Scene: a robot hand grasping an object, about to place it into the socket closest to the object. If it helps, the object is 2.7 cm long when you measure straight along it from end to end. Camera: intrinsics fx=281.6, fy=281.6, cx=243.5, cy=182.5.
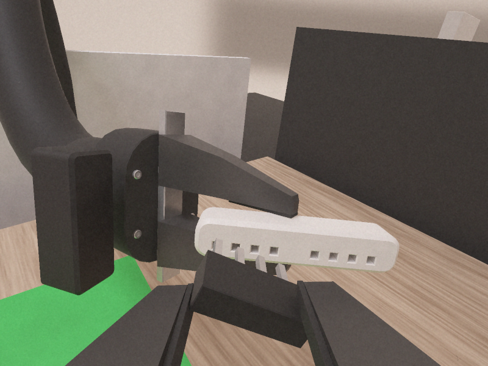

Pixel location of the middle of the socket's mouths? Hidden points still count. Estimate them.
(245, 248)
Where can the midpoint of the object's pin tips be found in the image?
(249, 254)
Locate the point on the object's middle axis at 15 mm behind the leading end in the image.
(252, 285)
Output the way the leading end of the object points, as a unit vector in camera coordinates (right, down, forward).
[-0.03, -0.37, 0.93]
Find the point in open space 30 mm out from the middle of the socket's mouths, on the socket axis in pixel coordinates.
(246, 292)
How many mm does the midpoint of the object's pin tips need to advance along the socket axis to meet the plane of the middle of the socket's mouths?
17.6 mm
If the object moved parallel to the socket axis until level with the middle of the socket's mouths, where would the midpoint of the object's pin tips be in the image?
(248, 234)
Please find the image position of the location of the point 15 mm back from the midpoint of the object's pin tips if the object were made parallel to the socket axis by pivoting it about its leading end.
(251, 278)
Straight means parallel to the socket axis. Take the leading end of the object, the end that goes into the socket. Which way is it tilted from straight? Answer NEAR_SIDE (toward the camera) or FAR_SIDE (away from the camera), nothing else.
NEAR_SIDE
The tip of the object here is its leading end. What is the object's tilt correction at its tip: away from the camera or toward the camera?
The tip needs 9° away from the camera.
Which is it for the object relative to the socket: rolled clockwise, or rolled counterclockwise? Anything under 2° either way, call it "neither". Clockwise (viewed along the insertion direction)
clockwise
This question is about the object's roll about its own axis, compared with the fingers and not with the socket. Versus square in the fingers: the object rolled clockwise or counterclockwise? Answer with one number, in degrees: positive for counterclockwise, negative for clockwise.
-28
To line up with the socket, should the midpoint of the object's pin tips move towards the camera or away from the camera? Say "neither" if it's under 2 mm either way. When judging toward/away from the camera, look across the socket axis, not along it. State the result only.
away
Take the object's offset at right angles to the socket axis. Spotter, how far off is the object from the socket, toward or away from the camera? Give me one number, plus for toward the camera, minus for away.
+6.4 mm
